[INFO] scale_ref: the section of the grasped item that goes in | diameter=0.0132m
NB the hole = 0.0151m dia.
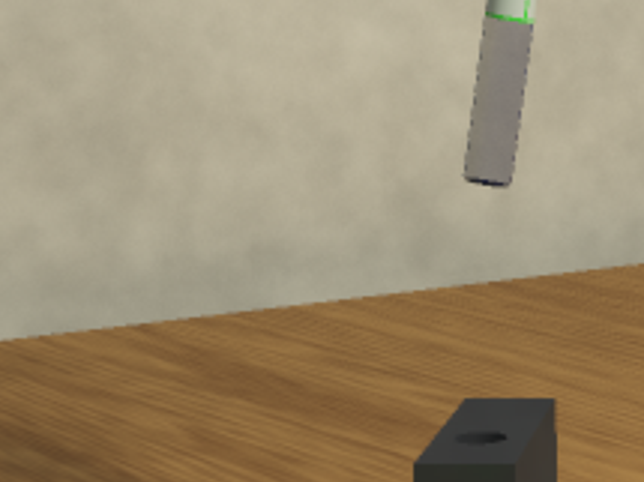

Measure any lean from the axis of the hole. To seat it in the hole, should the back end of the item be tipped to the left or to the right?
left

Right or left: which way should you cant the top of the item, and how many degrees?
Left, 9 degrees

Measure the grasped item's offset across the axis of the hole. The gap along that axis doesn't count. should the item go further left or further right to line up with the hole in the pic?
further left
